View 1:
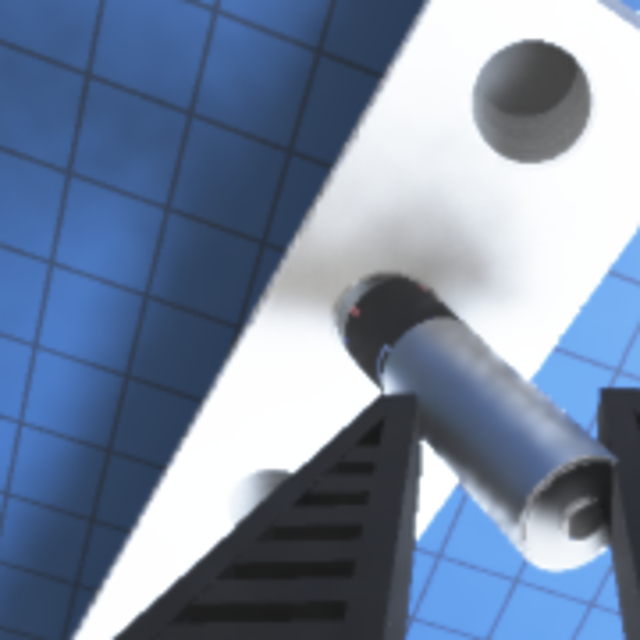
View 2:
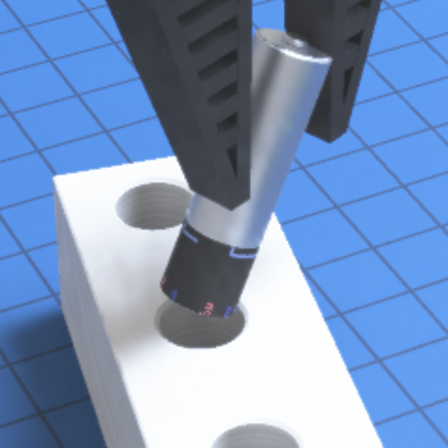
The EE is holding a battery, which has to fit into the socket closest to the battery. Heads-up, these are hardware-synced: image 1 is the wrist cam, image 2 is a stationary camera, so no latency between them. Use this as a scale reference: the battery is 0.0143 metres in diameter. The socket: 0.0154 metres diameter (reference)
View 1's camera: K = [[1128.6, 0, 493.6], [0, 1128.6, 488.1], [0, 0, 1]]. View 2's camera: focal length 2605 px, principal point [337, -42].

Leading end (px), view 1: [392, 327]
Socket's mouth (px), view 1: [390, 329]
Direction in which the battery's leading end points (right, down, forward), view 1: [-0.46, -0.50, 0.73]
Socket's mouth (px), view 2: [201, 318]
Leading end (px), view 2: [196, 299]
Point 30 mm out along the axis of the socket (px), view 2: [197, 181]
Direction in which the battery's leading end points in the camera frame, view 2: [-0.35, 0.92, 0.19]
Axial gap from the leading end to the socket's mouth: 3.2 mm
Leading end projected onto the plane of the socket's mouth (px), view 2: [197, 313]
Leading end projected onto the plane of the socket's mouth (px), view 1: [393, 318]
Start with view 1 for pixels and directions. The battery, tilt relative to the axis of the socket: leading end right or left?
Left
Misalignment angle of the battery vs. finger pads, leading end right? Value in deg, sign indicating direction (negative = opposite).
-27
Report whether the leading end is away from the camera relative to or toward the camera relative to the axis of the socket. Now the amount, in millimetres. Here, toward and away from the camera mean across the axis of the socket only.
Toward, 1.7 mm
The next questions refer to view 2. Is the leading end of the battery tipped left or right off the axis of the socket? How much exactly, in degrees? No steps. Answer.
Left, 22°
